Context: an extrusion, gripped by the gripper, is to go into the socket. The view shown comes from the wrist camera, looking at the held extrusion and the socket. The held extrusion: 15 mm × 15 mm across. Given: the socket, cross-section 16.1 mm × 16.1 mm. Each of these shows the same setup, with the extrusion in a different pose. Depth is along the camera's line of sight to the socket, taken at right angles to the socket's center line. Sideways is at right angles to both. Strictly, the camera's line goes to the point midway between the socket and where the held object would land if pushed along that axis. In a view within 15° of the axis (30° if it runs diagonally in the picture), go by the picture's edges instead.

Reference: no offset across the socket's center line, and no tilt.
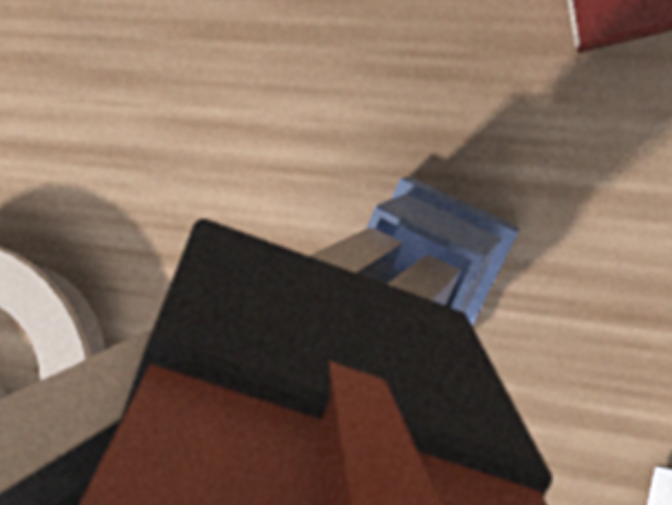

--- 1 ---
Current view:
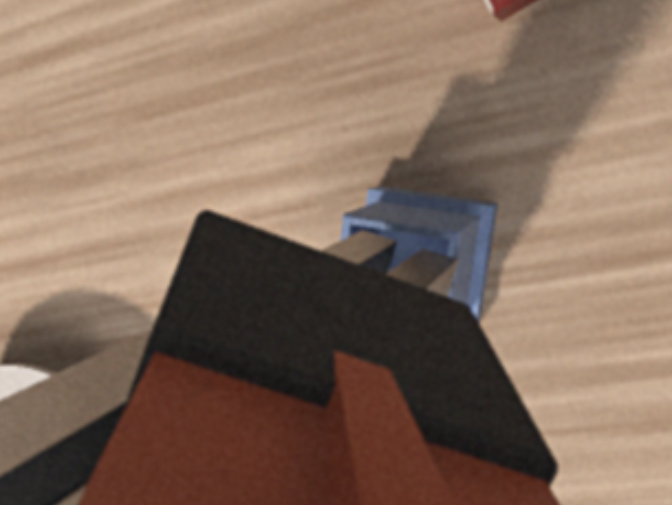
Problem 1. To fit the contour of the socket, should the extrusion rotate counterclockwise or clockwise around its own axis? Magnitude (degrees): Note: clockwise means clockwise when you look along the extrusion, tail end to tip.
8° counterclockwise

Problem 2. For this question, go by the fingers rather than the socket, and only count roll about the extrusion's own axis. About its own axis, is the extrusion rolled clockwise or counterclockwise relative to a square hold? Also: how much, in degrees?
9° counterclockwise

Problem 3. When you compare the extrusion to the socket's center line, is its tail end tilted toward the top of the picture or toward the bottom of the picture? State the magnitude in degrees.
0°

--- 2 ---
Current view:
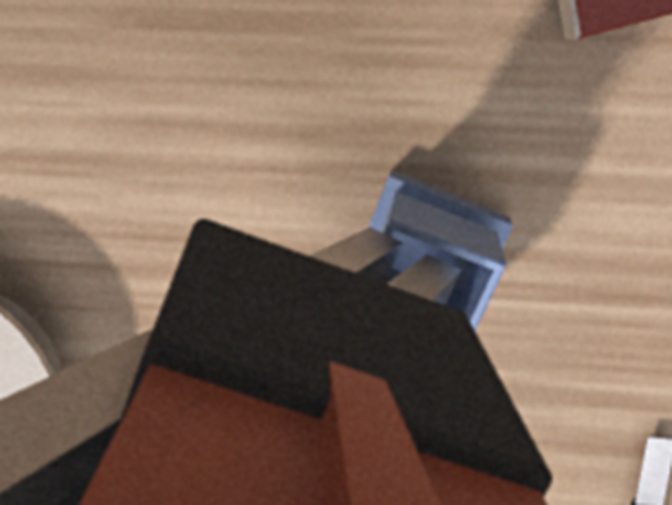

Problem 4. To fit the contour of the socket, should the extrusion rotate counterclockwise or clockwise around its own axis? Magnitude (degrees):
1° counterclockwise

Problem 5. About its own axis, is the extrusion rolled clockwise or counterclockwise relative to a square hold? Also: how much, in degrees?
0°

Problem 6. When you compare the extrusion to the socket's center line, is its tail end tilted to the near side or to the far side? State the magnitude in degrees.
5° to the near side

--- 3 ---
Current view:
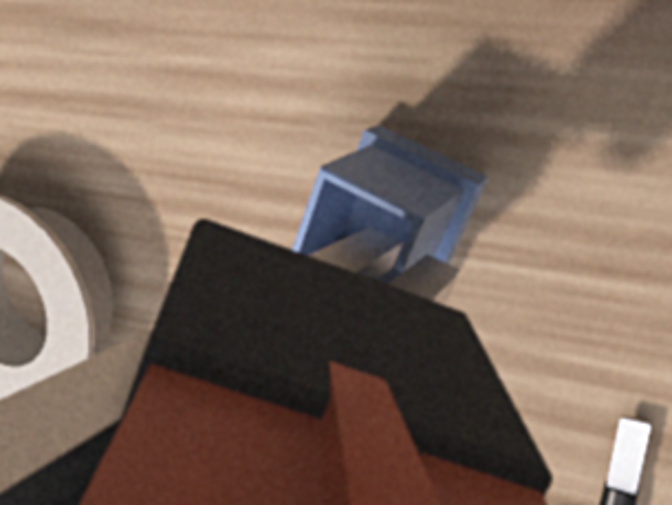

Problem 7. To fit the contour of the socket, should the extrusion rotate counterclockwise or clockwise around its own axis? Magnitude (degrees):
1° clockwise

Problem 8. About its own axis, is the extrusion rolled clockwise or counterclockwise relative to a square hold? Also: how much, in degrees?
0°

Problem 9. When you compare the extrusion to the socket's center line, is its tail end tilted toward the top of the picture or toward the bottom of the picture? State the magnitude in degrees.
8° up

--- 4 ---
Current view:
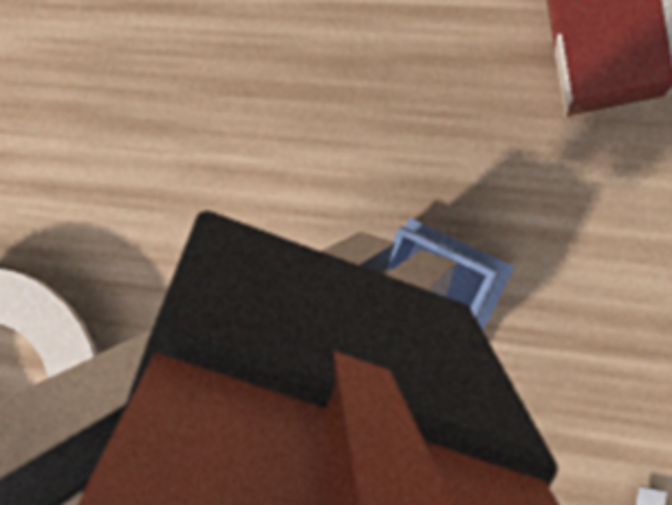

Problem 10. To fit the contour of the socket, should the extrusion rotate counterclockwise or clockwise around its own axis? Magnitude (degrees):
8° clockwise

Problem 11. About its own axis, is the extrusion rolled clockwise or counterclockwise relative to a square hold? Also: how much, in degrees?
8° counterclockwise

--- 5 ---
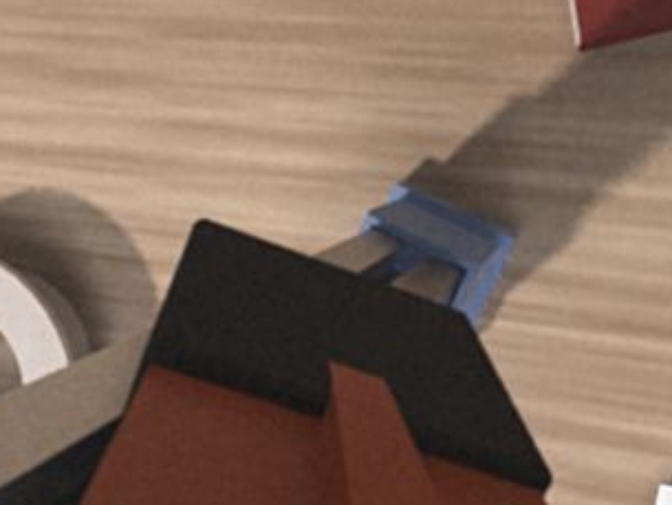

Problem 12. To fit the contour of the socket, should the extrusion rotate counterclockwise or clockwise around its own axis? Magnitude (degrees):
0°

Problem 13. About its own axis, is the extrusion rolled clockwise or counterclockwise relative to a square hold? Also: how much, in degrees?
0°

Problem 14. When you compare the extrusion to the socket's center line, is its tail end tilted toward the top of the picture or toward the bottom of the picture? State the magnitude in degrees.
0°

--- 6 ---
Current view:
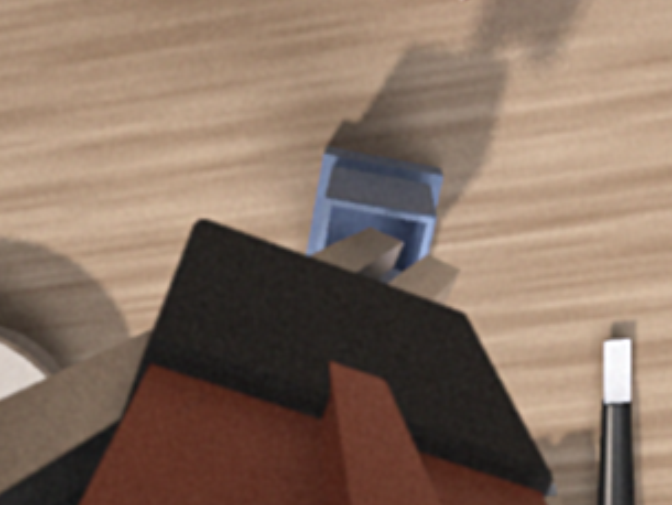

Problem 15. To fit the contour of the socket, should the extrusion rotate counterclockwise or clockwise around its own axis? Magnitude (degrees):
11° counterclockwise

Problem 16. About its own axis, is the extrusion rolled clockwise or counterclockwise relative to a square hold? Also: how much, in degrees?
0°

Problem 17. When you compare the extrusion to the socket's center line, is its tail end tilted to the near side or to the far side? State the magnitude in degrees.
10° to the near side

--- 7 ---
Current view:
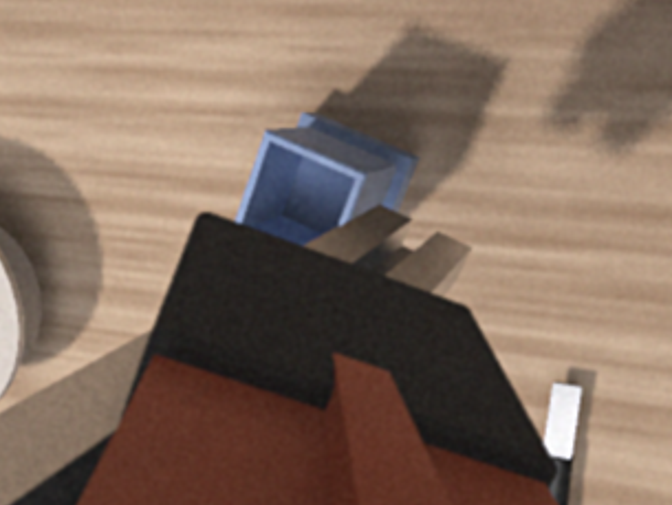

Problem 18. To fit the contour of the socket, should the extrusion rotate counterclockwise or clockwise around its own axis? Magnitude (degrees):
1° counterclockwise

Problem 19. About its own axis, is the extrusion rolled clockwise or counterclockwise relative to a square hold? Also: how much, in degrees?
0°

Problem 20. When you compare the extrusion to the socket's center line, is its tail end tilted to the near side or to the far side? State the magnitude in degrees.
2° to the far side
